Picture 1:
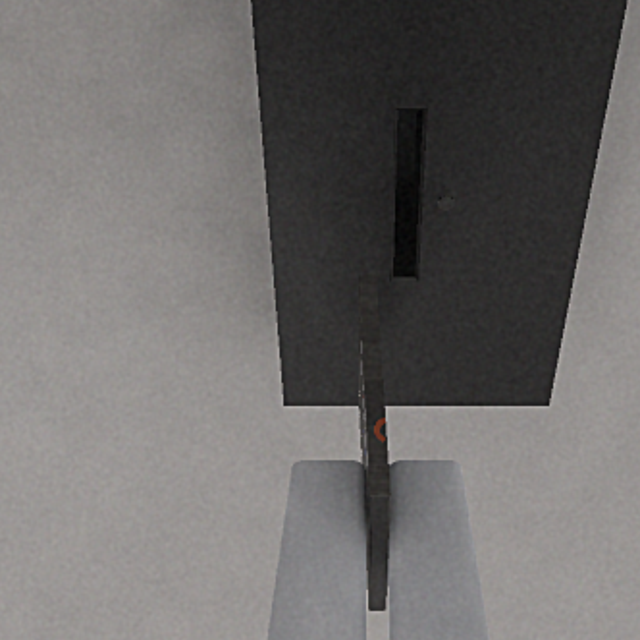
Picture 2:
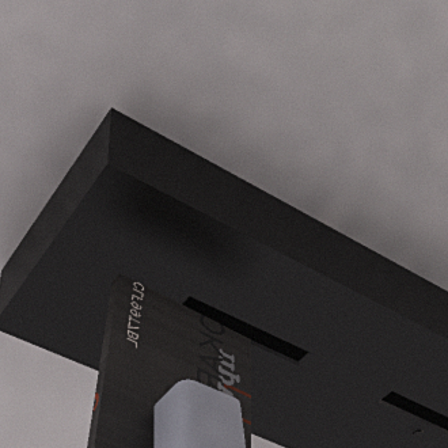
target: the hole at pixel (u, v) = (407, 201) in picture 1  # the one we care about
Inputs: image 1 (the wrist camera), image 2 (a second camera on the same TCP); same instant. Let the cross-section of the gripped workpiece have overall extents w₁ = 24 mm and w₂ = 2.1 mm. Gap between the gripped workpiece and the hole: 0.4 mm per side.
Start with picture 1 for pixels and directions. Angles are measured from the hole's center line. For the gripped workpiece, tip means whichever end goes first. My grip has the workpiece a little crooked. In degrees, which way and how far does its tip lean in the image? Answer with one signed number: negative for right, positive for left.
2°

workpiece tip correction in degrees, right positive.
2

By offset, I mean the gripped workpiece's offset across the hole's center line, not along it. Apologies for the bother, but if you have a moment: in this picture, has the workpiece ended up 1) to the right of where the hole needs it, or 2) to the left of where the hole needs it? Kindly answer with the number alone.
2

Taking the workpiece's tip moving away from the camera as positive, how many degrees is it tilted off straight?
-3°

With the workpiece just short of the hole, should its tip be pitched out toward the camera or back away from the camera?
Back away from the camera

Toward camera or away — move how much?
15.9 mm toward the camera.

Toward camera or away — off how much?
15.9 mm away from the camera.

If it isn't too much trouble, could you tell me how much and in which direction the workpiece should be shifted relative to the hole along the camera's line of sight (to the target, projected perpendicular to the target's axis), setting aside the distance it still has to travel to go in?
15.9 mm toward the camera
